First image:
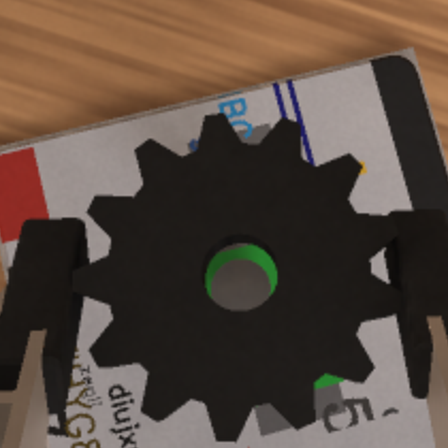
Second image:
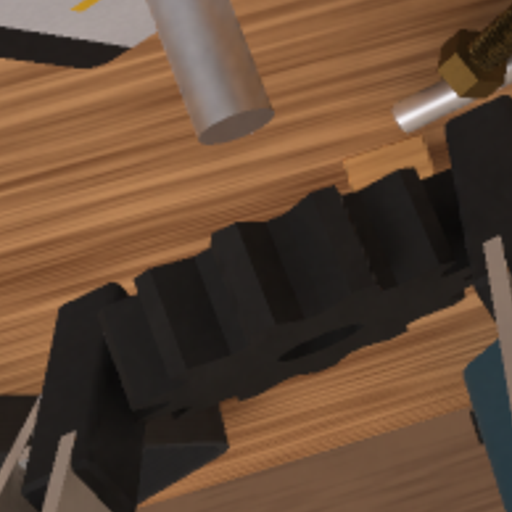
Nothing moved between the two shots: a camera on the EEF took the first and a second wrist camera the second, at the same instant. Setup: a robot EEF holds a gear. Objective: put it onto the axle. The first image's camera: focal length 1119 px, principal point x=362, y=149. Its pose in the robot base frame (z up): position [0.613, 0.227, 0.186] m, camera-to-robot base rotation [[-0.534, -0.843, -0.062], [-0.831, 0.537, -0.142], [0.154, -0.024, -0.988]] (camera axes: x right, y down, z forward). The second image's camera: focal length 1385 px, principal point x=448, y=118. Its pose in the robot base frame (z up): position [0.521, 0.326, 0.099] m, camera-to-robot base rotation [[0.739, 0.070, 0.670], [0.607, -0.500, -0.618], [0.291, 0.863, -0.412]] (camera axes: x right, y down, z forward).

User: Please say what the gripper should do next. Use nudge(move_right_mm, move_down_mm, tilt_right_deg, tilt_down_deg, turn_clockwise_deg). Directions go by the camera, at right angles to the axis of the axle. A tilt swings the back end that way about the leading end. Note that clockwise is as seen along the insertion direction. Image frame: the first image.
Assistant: nudge(-0.1, 0.0, 1, -1, 0)
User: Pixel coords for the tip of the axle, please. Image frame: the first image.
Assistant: x=240, y=288
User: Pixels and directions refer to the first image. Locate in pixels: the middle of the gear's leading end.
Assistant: x=241, y=279
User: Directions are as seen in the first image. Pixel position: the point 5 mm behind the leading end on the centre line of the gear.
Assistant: x=240, y=275
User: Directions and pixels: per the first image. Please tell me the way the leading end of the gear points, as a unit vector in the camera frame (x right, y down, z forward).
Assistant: [-0.09, 0.20, 0.98]
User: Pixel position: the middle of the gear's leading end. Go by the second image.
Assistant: x=284, y=254
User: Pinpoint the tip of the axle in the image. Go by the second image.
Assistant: x=236, y=126
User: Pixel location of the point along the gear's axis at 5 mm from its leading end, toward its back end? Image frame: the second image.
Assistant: x=303, y=302
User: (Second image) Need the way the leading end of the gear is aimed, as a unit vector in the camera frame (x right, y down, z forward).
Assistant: [-0.40, -0.88, 0.26]
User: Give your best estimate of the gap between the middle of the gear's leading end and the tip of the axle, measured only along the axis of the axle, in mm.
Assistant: 13.6
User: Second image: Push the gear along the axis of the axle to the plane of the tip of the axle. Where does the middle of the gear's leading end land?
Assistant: x=235, y=127
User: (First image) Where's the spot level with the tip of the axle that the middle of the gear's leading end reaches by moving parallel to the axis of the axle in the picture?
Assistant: x=241, y=288
